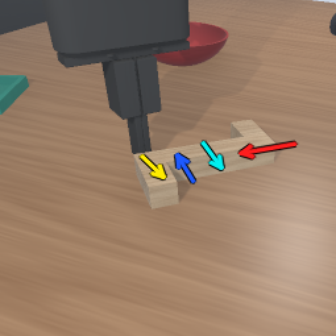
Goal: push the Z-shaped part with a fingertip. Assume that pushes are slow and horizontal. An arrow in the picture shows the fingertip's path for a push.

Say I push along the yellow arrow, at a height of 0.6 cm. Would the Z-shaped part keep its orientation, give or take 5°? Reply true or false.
false
